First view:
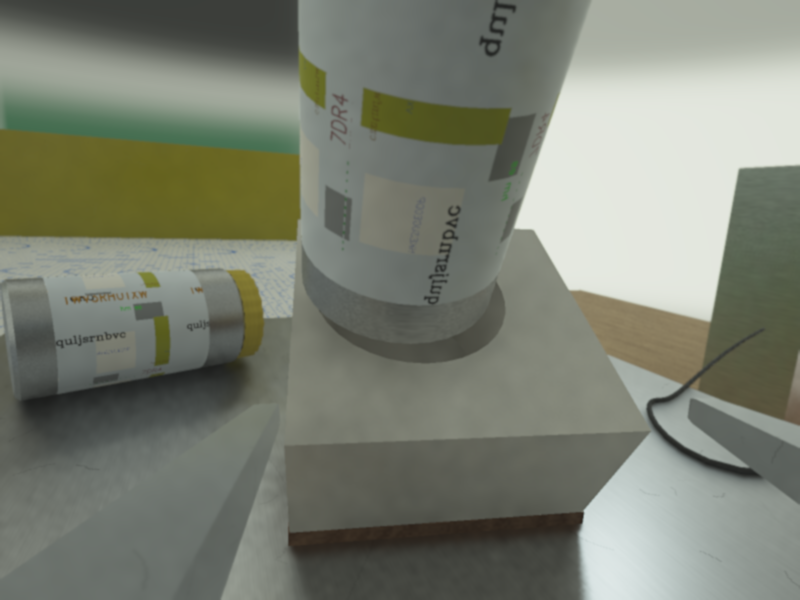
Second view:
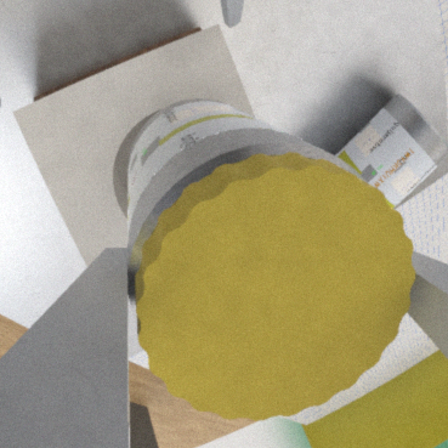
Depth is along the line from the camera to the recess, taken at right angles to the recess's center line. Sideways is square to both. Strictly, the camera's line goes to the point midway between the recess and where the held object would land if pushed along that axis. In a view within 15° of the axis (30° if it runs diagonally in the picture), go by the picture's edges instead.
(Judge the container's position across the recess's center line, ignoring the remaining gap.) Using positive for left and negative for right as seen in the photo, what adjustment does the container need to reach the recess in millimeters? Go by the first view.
-5 mm
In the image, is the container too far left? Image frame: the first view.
Yes
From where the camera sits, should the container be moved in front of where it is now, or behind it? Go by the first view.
behind
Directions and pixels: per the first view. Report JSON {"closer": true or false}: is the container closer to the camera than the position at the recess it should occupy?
{"closer": true}
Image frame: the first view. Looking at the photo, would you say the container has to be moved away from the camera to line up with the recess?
Yes
